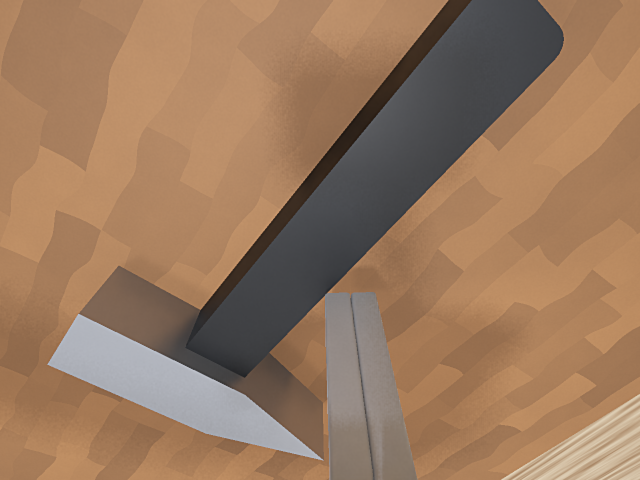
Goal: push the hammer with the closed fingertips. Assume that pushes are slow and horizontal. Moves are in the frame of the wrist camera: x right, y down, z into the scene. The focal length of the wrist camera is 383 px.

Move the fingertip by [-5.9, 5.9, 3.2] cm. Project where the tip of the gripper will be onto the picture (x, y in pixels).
[210, 435]

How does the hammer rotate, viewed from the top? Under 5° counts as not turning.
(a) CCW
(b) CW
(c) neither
b

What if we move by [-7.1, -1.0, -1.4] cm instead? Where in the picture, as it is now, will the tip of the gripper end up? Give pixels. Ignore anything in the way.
[132, 294]

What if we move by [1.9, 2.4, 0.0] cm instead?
[402, 381]
